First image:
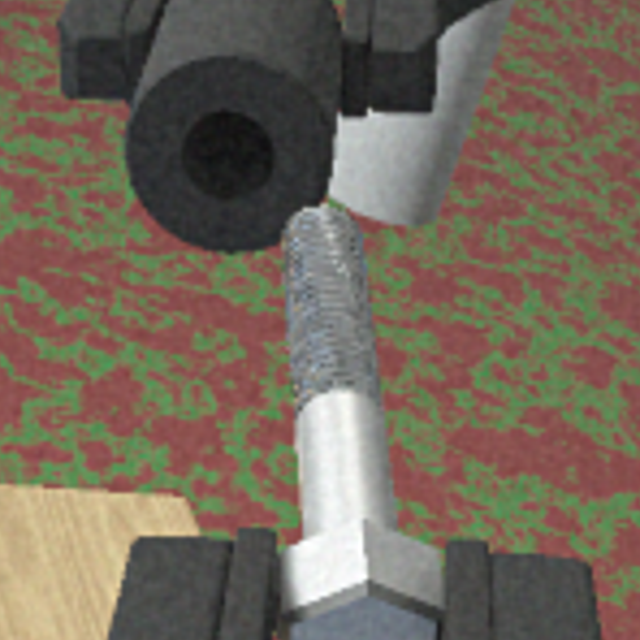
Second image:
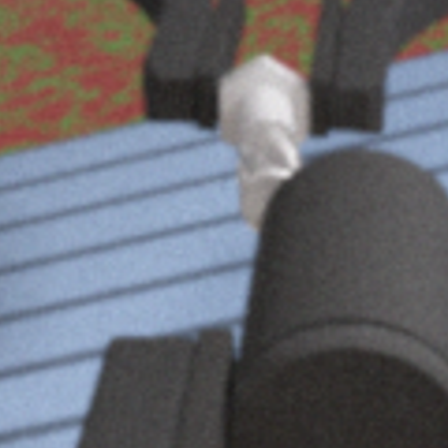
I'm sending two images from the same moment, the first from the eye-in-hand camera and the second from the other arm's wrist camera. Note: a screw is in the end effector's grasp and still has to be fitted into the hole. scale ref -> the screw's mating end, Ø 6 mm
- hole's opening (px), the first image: [228, 157]
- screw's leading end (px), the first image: [321, 239]
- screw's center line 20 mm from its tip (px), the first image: [339, 420]
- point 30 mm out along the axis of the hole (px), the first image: [189, 337]
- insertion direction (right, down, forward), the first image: [0.03, -0.61, 0.79]
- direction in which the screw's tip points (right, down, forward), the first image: [-0.07, -0.75, 0.66]
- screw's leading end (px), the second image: [273, 204]
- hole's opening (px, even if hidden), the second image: [361, 240]
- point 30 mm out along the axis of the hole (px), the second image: [368, 91]
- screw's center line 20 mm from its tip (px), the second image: [267, 147]
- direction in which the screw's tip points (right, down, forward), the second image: [0.07, 0.40, -0.91]
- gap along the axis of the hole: 9.6 mm
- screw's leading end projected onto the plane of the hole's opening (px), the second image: [264, 258]
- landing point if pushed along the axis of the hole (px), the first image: [326, 187]
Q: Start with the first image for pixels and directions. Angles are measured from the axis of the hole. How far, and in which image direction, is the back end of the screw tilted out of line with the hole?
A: 7° to the right
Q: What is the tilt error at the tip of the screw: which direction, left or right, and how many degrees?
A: Left, 7°
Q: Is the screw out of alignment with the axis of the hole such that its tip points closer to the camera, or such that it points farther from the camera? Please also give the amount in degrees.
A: 10° closer
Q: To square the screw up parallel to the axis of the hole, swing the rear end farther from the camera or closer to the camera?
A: closer
